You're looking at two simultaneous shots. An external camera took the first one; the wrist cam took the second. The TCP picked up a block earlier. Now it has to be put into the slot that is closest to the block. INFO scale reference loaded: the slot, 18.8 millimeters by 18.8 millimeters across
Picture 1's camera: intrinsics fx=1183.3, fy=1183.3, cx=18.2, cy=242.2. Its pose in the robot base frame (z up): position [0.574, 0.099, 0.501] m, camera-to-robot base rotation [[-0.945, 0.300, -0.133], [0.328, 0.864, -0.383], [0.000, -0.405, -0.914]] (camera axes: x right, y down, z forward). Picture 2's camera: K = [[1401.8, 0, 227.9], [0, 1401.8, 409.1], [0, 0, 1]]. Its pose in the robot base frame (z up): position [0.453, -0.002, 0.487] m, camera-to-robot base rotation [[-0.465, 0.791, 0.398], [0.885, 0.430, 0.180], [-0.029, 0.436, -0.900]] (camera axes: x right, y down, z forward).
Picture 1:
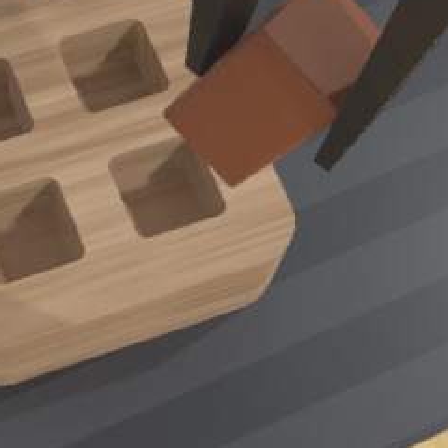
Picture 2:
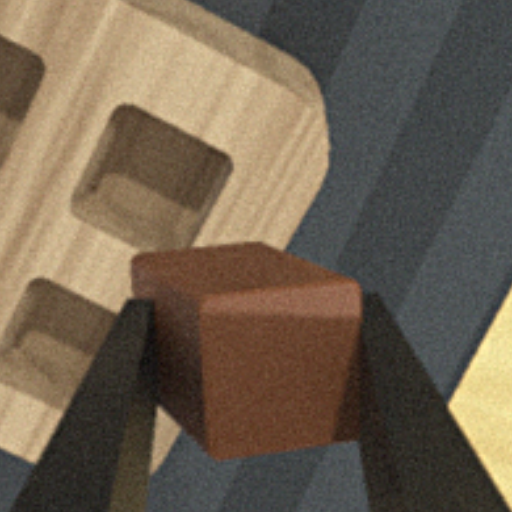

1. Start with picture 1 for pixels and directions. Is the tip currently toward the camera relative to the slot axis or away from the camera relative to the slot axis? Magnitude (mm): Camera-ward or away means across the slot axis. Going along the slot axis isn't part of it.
Toward, 7.3 mm
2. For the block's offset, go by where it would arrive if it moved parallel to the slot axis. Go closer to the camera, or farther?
Farther.
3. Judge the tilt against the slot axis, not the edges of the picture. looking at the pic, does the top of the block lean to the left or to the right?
right
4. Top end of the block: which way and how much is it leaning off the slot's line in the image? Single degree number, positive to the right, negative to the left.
22°
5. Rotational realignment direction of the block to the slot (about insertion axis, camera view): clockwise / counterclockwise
clockwise
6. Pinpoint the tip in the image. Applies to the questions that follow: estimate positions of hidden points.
x=224, y=122
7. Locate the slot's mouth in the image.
x=166, y=185
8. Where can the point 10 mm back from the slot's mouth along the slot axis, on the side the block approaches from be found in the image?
x=172, y=161
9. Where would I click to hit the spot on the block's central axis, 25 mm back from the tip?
x=314, y=54
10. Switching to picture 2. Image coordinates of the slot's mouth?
x=150, y=185
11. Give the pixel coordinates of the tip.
x=202, y=316
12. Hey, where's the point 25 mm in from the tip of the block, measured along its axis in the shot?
x=270, y=361
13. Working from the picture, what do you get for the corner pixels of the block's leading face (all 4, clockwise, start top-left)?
x=128, y=253, x=266, y=239, x=272, y=376, x=138, y=394
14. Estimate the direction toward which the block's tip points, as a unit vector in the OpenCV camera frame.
[-0.29, -0.24, 0.93]
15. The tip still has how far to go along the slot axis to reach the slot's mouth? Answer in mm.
40.2 mm
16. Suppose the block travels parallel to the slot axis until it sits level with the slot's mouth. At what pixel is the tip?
x=215, y=211
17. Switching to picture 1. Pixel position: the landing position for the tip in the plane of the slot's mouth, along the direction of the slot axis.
x=191, y=226
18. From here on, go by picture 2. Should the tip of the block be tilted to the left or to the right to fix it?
The tip should be tilted to the right.
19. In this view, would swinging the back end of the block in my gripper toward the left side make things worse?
No
